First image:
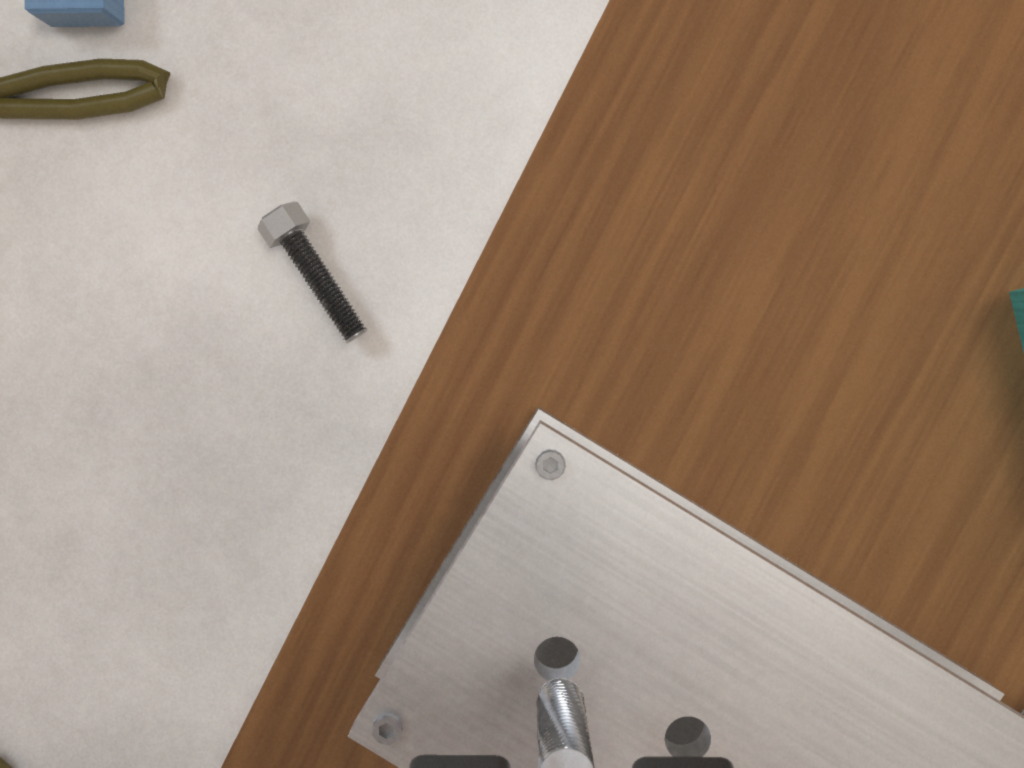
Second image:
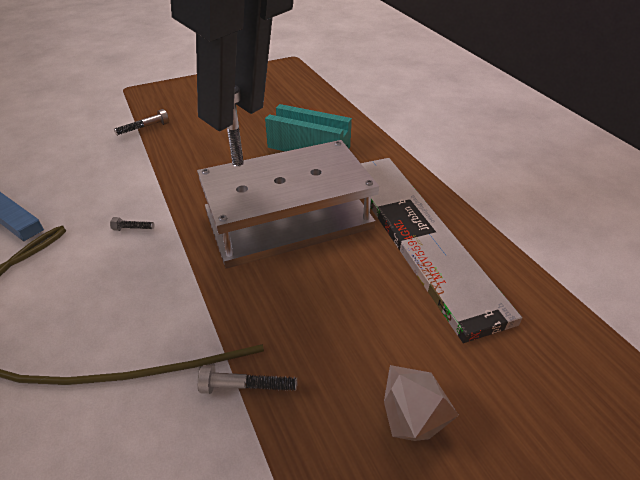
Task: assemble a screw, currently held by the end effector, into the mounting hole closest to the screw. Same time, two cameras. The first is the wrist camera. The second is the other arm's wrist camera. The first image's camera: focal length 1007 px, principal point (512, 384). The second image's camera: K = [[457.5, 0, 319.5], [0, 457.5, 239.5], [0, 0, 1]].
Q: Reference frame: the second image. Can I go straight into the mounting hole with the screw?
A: Yes. It's lined up and straight, so guide it straight in.
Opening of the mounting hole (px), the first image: (557, 659)
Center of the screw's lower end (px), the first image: (560, 700)
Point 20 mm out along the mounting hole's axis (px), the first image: (560, 698)
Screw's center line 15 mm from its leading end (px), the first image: (563, 737)
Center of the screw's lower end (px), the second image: (238, 163)
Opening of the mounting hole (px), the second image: (242, 189)
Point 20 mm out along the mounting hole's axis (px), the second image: (238, 165)
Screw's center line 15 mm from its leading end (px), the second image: (235, 144)
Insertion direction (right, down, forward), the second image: [0.00, 0.73, 0.68]
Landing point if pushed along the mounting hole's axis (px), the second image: (241, 188)
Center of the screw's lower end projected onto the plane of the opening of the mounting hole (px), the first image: (556, 658)
